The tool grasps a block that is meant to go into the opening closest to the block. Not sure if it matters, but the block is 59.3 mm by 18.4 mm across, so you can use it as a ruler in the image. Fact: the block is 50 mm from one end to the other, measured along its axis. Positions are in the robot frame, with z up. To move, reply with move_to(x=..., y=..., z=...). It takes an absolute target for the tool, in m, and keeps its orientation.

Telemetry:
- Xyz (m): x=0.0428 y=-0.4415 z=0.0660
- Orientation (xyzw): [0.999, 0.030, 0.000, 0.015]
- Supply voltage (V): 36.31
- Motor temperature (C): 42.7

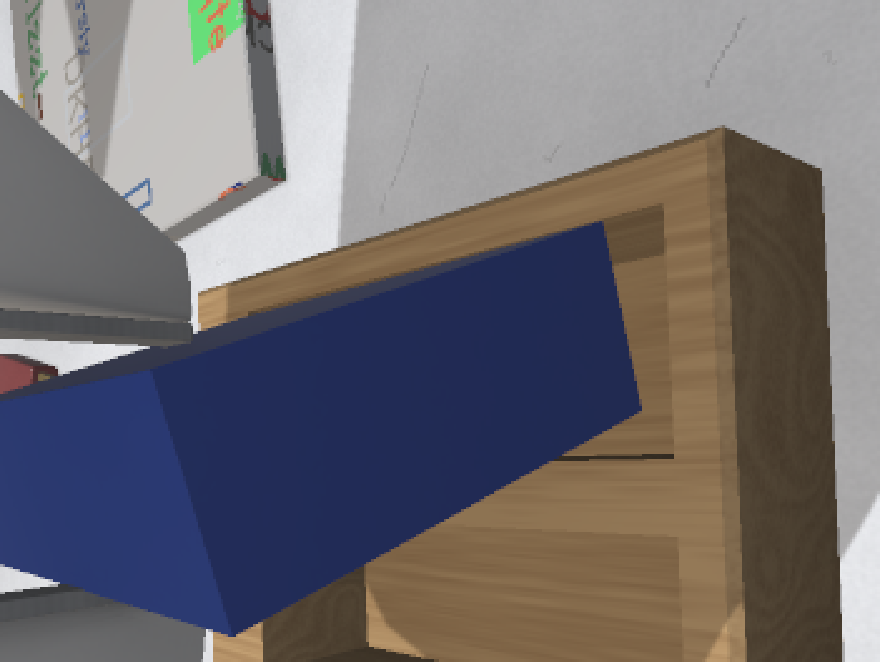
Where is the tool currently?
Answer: x=0.0428 y=-0.4415 z=0.0660
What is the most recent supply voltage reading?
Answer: 36.31 V
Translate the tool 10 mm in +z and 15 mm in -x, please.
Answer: move_to(x=0.0278, y=-0.4415, z=0.0760)
